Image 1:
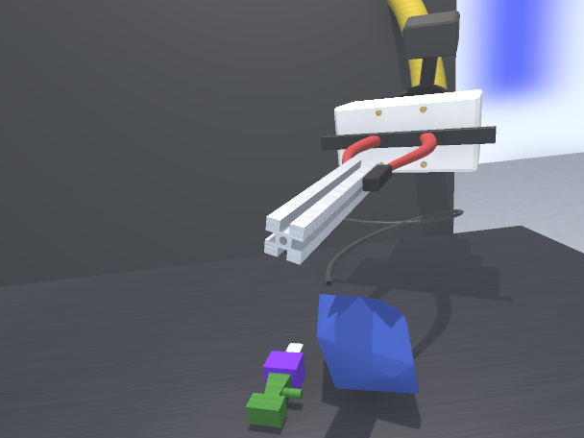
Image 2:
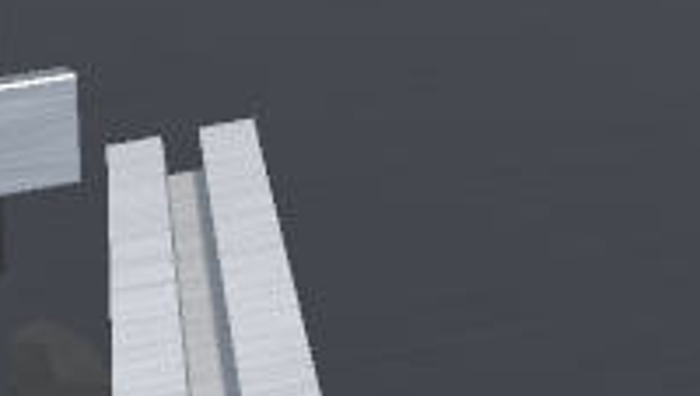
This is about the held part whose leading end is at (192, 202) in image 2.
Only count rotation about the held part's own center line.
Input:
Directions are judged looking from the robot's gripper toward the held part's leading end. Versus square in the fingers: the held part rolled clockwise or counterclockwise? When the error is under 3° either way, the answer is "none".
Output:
counterclockwise

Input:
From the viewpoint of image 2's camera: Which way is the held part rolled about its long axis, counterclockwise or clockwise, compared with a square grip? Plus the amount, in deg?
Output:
14° counterclockwise
